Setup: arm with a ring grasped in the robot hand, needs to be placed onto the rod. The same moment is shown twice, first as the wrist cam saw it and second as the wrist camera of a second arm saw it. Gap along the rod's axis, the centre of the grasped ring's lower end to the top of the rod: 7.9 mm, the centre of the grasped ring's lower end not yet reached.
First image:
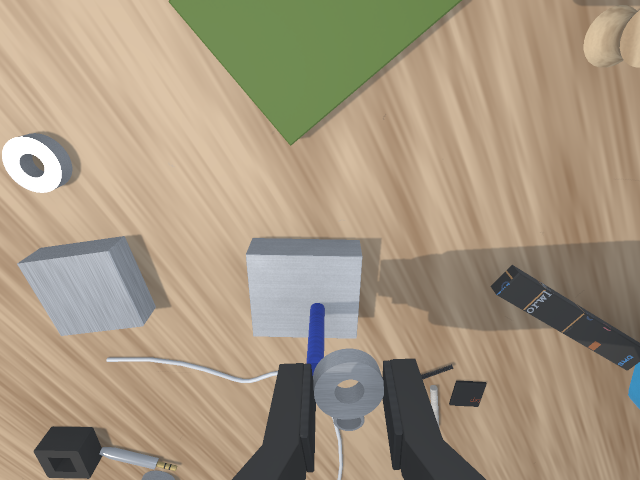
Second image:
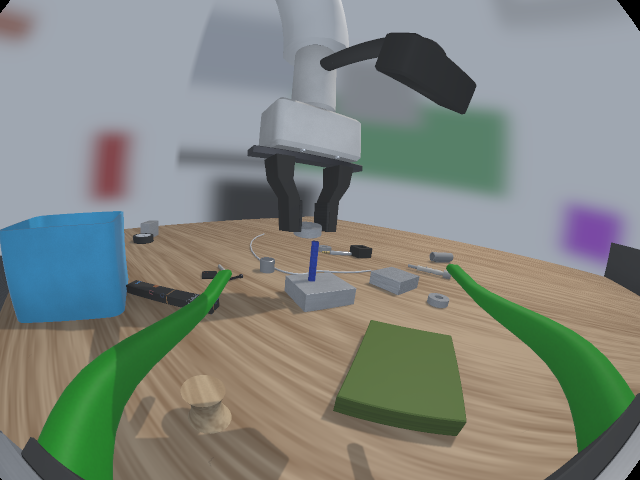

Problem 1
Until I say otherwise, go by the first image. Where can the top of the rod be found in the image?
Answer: (314, 369)
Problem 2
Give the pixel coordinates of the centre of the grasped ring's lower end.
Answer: (346, 376)
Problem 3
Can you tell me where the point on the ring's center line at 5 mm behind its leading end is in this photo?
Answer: (348, 386)
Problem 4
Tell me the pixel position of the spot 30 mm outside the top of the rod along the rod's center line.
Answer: (311, 442)
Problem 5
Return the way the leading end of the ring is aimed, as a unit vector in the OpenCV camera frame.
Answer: [-0.07, -0.34, 0.94]
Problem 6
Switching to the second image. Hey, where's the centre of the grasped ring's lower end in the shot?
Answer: (307, 233)
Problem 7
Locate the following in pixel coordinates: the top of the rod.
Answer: (315, 241)
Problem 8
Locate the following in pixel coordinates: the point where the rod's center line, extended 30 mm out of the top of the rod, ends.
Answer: (318, 208)
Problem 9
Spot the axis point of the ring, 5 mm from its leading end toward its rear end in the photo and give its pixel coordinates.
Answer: (307, 228)
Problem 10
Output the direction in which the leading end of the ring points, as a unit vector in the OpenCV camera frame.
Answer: [-0.08, 0.93, 0.35]
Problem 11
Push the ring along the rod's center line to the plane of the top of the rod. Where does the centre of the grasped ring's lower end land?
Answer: (306, 242)
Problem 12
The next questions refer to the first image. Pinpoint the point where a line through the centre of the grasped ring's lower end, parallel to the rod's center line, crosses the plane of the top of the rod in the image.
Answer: (345, 360)
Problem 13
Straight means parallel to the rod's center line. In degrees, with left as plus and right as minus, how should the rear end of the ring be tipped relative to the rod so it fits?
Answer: +5°
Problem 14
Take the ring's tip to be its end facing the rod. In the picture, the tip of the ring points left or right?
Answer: left
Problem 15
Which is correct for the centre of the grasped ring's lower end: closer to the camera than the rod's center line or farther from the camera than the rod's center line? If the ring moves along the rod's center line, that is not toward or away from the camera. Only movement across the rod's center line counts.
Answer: Closer
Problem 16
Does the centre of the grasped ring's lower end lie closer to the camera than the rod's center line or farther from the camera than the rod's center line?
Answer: Closer
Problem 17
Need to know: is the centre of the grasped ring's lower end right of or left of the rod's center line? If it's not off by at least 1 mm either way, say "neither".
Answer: Right
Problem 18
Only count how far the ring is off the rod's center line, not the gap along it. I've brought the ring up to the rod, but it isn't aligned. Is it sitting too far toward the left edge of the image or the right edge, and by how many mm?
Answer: The right edge, 11.7 mm
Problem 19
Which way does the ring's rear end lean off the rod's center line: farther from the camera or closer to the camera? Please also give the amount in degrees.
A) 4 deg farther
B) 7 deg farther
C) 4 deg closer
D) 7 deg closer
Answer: D
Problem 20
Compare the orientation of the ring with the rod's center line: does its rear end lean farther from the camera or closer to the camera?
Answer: Closer
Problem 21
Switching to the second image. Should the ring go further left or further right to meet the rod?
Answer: right
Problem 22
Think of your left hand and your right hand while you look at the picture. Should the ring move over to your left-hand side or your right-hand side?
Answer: It should move over to the right-hand side.
